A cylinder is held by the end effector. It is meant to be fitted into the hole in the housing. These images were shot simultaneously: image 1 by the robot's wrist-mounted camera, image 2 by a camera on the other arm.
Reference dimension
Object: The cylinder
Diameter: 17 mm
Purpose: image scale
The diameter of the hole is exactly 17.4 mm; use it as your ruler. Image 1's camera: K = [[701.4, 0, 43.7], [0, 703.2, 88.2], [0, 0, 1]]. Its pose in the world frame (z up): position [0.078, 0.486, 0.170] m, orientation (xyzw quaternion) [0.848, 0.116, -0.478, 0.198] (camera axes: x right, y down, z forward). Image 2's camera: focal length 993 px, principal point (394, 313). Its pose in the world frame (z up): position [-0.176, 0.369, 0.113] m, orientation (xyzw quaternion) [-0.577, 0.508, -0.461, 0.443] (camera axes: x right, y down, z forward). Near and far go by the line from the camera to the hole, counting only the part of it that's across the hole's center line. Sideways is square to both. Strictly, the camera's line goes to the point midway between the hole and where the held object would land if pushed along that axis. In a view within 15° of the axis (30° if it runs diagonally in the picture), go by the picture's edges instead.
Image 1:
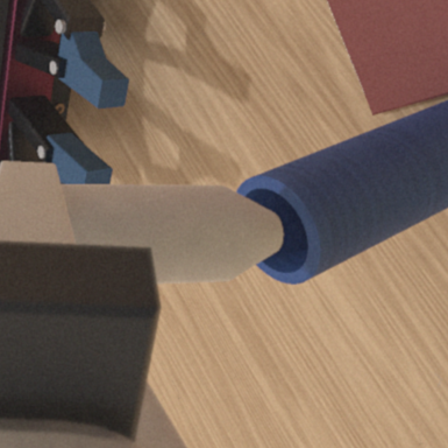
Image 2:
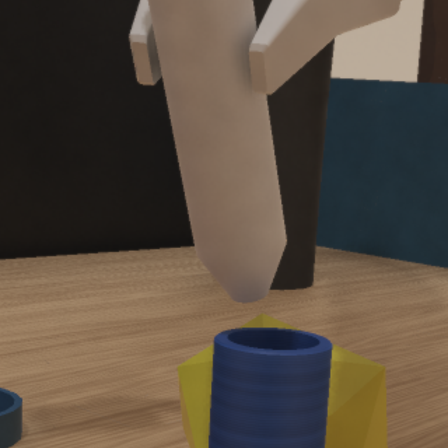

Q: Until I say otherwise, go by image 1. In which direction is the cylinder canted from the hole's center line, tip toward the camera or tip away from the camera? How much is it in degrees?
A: toward, 6 degrees
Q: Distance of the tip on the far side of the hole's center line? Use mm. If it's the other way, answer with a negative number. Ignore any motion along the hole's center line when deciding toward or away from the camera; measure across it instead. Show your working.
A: Image 1: tip at (271, 231), hole at (272, 230)
Image 2: tip at (249, 293), hole at (273, 339)
Let g be the gap along the axis, d the offset away from image 1's camera, and s the offset downward in image 1
s ≈ 0.2 mm
In image 1 it looks 0.2 mm out along the axis: 0.76 g + 0.65 d = 0.2
In image 2 it looks 8.5 mm out along the axis: 0.98 g - 0.16 d + 0.14 s = 8.5
Solving: g = 7.3 mm, d = -8.2 mm
Final answer: -8.2
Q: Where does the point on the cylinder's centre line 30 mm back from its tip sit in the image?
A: (117, 234)
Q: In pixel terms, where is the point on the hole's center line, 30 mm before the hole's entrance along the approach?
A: (153, 284)
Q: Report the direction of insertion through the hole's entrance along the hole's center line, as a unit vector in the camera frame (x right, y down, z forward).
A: [0.86, -0.22, 0.46]
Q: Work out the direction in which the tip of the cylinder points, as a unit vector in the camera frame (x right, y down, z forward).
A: [0.97, 0.04, 0.25]
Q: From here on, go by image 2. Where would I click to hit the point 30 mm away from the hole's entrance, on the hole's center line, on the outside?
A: (283, 179)
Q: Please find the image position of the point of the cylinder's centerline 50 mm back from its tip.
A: (206, 31)
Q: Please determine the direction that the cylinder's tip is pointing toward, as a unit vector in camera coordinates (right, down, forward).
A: [0.08, 0.87, 0.49]
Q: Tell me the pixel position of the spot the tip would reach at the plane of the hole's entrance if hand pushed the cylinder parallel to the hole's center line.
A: (247, 330)
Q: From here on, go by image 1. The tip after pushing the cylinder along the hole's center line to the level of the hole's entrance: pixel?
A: (298, 219)
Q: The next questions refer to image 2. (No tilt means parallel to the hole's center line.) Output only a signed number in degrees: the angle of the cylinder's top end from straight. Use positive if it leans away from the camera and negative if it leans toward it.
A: -18
